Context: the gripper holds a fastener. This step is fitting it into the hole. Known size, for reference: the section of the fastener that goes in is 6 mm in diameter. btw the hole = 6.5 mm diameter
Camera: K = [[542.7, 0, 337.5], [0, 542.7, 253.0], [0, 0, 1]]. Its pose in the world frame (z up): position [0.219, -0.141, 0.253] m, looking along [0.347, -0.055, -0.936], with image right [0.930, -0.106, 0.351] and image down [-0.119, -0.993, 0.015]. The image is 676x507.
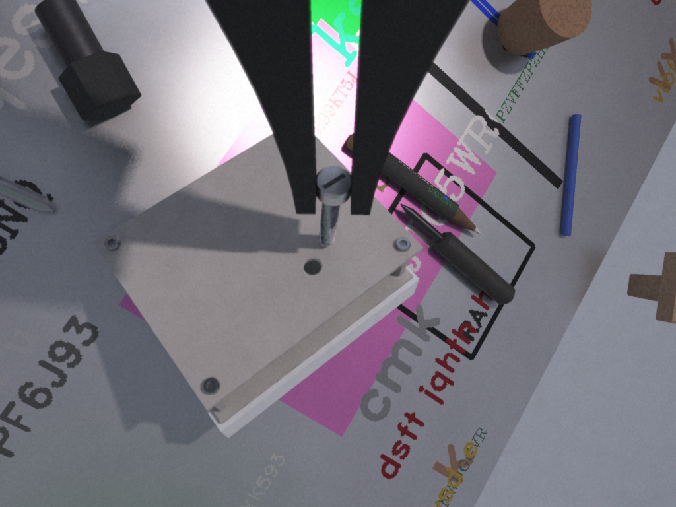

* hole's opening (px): (312, 266)
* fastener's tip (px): (326, 239)
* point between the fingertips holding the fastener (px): (333, 198)
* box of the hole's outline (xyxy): [303, 258, 321, 274]
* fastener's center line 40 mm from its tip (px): (333, 186)
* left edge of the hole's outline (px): (303, 266)
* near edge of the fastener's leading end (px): (326, 246)
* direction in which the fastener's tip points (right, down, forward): [-0.07, 0.38, 0.92]
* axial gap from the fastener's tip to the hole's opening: 2.8 mm
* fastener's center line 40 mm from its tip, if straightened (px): (326, 179)
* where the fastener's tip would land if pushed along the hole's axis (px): (326, 242)

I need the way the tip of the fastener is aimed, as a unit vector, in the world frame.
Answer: [0.21, -0.42, -0.88]

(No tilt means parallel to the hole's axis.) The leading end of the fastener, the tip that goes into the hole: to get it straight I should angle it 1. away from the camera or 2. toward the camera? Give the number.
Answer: 2

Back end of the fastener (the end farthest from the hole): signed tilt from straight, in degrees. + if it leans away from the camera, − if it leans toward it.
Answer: -3.9°

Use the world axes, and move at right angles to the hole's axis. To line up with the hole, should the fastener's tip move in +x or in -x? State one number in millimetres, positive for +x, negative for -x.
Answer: -7.4

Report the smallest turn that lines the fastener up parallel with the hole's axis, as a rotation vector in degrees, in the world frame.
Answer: [-4, -2, 0]

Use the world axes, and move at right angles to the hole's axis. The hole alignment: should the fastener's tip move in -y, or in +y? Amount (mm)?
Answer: -y, 7.8 mm

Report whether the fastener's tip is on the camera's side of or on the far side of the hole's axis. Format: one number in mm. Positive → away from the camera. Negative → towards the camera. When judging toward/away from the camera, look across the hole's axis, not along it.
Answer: 9.4
